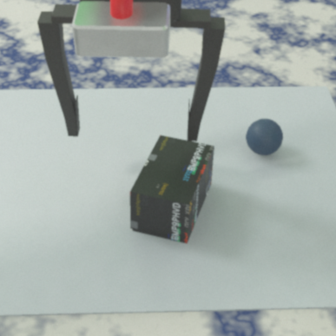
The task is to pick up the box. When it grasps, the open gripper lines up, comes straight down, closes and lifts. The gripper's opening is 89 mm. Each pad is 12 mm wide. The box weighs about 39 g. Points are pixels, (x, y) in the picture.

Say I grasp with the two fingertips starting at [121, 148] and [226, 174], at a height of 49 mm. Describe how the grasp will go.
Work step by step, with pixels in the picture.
Way in: clear.
Between the pads: nothing. They close 7 mm short of it.
Answer: The fingers miss it, and close on air.
